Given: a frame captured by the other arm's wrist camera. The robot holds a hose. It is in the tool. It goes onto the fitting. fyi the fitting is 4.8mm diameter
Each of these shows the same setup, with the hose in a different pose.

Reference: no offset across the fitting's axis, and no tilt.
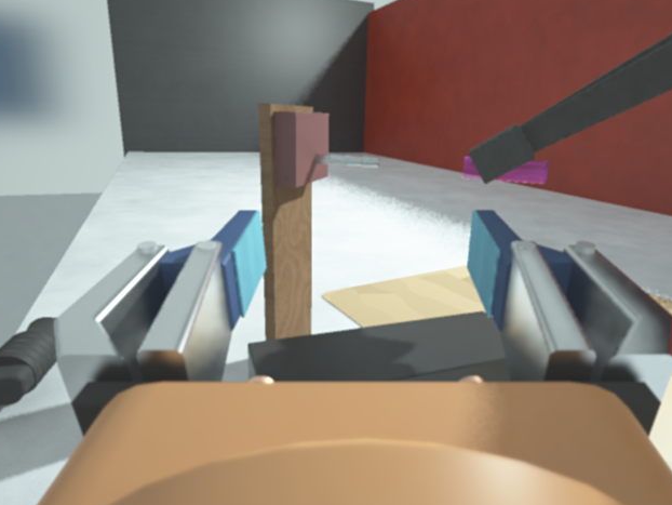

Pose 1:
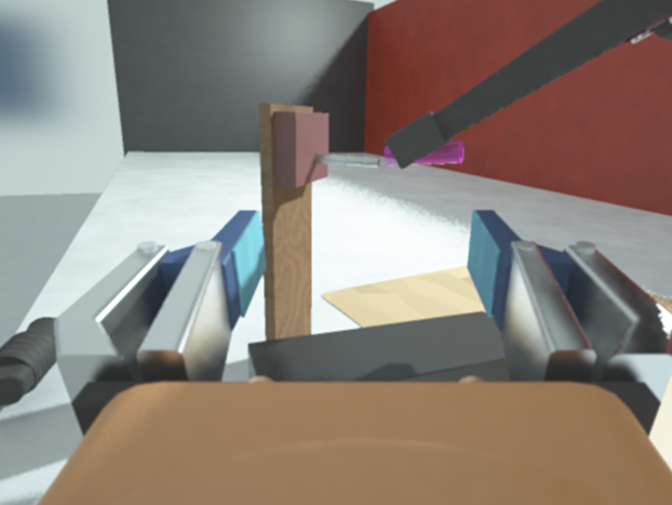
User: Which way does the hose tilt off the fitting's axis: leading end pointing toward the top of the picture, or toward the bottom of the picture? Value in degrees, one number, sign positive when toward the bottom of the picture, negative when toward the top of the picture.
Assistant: 6

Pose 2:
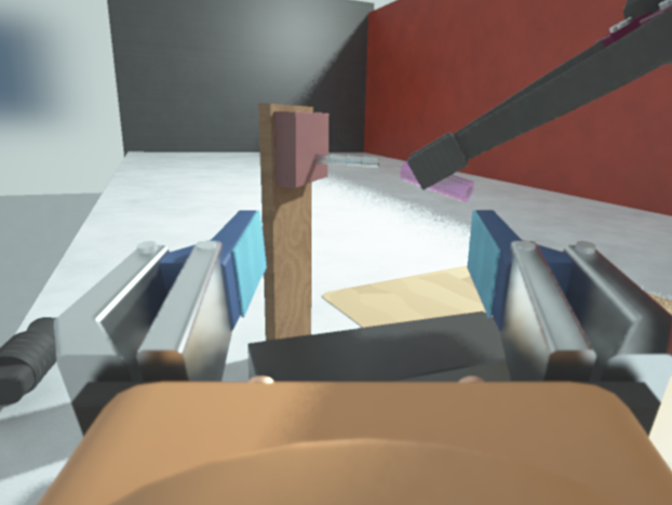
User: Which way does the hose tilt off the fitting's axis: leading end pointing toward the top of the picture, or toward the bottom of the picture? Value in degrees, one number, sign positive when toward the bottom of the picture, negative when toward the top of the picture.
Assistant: -13

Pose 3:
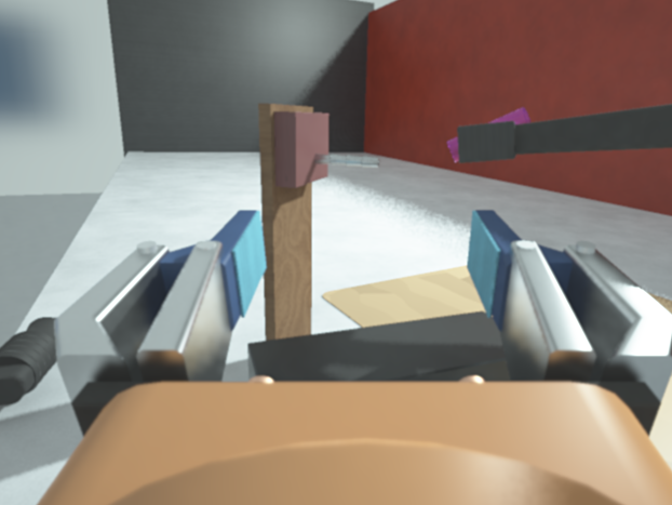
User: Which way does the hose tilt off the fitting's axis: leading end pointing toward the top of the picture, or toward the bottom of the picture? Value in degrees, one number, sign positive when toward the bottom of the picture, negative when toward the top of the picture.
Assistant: 27

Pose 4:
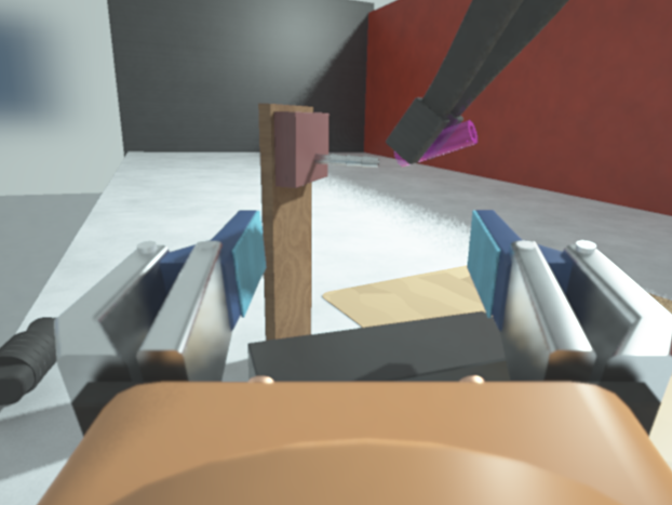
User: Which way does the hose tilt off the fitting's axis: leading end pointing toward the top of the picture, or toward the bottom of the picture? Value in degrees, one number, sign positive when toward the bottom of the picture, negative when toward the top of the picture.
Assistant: 19

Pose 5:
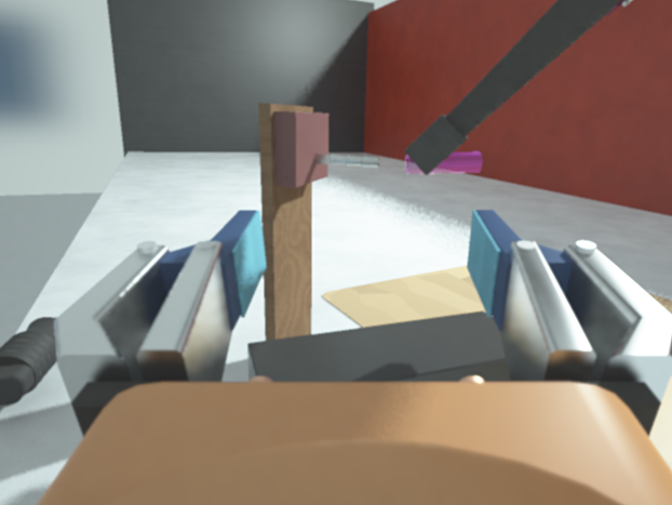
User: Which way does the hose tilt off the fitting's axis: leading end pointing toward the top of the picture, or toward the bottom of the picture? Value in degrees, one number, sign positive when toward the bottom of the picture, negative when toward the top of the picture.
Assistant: 4

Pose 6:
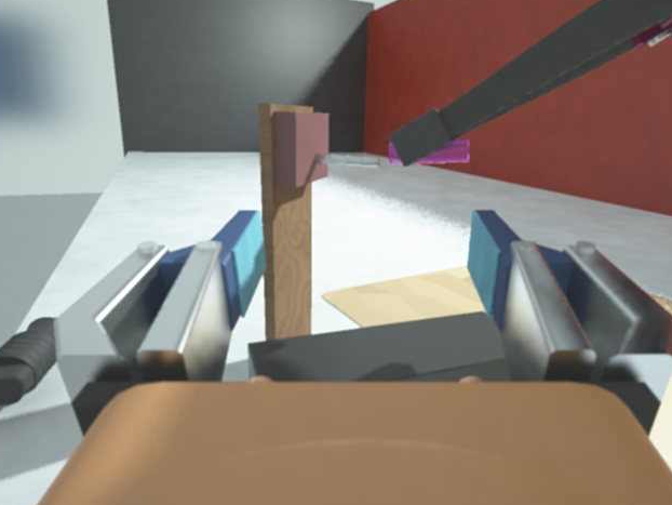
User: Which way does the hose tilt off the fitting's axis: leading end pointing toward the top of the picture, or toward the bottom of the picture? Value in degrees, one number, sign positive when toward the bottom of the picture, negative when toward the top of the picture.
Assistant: 6

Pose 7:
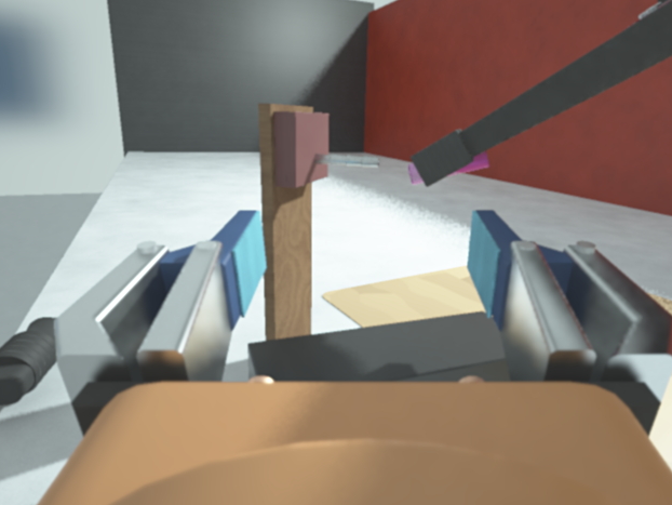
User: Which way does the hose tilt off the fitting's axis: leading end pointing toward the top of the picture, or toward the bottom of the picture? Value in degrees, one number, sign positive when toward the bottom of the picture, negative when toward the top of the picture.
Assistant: 18
